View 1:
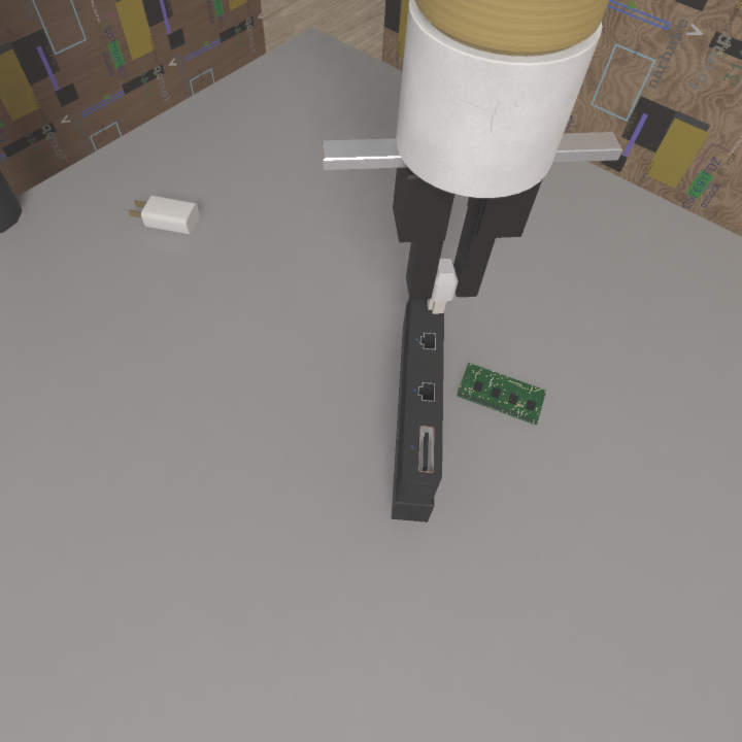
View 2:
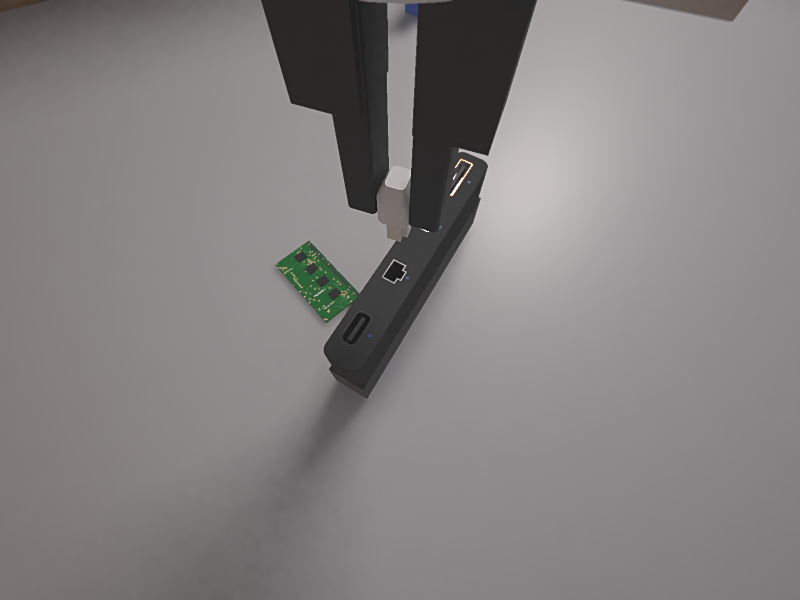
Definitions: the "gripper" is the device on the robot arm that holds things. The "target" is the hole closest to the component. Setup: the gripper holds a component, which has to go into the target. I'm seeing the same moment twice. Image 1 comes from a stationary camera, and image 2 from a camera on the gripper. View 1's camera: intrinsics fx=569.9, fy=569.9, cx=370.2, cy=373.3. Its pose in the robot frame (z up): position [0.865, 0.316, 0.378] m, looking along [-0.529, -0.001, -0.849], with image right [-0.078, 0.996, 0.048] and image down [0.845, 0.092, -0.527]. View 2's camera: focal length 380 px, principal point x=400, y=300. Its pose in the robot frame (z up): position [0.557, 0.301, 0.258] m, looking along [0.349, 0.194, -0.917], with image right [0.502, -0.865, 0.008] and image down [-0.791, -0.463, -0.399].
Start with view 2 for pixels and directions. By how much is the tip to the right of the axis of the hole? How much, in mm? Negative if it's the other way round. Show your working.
Tip at x=397, y=230, hole at x=394, y=271
Gap along the axis ≈ 39.3 mm
Pushed straight in, it lands at x=397, y=269
Its miss has a component of 3.6 px right
Scale that way ≈ 1.77 px/mm
Offset = 3.6 / 1.77 = 2.0 mm
Final answer: 2.0
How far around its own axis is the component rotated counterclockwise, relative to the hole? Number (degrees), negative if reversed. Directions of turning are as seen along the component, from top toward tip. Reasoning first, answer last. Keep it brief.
Across its tip, its midline runs from x=389, y=227 to x=406, y=232
Matched to the hole, that would run from x=389, y=226 to x=406, y=234
So it's rolled about 11° counterclockwise
Final answer: 11
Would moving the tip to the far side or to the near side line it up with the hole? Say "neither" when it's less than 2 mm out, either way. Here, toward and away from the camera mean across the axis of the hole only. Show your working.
View 2: tip at x=397, y=230, hole at x=394, y=271
View 1: tip at x=436, y=306, hole at x=429, y=341
Let g be the gap along the axis, d the offset away from view 2's camera, and s the offset to the right in view 2
s ≈ 2.0 mm
In view 2 it looks 19.2 mm out along the axis: 0.47 g + 0.88 d - 0.01 s = 19.2
In view 1 it looks 21.5 mm out along the axis: 0.59 g - 0.62 d - 0.52 s = 21.5
Solving: g = 39.2 mm, d = 0.9 mm
Final answer: neither
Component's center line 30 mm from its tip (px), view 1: x=444, y=272
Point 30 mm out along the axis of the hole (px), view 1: x=436, y=313
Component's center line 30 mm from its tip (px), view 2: x=398, y=187
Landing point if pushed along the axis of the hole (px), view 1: x=427, y=343
